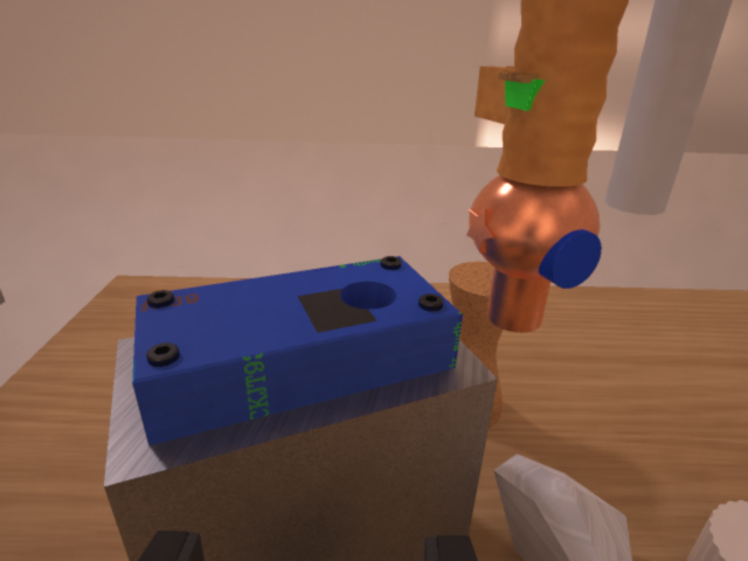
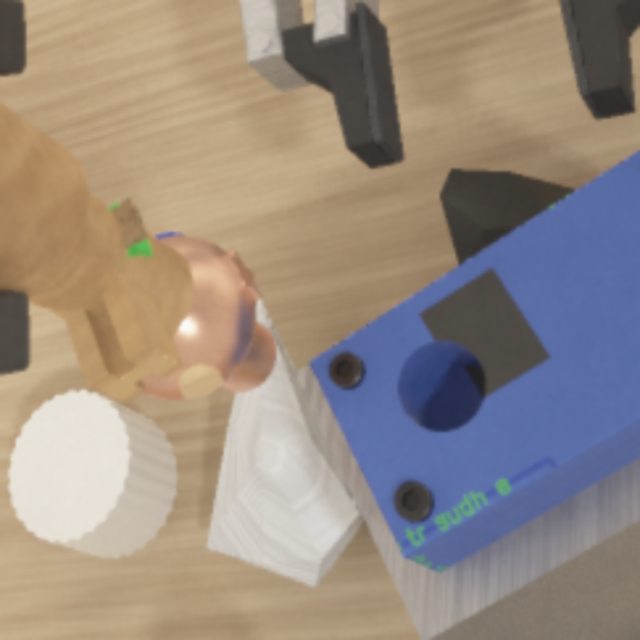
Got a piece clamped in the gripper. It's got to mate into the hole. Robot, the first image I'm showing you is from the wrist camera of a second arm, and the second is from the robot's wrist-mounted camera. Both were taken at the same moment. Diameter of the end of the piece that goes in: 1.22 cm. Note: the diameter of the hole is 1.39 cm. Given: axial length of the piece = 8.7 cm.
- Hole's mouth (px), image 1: (368, 294)
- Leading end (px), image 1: (513, 318)
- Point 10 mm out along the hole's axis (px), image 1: (369, 257)
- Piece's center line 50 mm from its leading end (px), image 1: (558, 79)
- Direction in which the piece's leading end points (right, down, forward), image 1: [-0.03, 0.89, 0.46]
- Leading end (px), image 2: (245, 357)
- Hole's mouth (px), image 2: (441, 385)
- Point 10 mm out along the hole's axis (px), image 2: (417, 367)
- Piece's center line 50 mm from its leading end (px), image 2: (81, 259)
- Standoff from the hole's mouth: 0 mm
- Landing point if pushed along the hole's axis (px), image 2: (246, 357)
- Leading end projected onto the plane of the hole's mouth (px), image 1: (513, 319)

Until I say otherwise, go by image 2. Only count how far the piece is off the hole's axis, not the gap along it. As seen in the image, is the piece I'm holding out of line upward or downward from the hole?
upward

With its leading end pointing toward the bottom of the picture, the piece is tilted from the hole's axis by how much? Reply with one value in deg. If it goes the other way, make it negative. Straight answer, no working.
-1
